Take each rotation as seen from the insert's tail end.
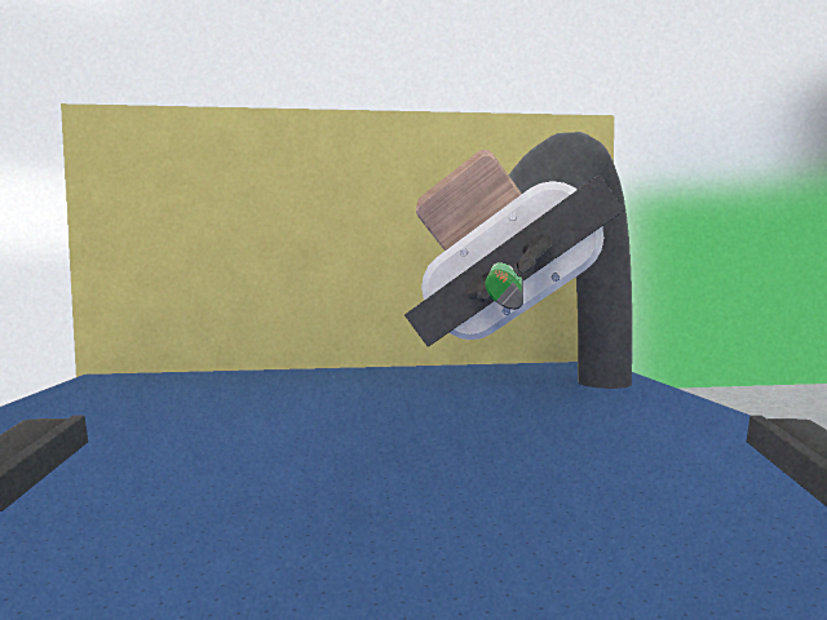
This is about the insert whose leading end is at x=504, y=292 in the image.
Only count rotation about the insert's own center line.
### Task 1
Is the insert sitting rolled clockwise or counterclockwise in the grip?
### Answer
clockwise
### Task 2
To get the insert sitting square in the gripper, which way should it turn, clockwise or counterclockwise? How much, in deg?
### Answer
counterclockwise, 13°
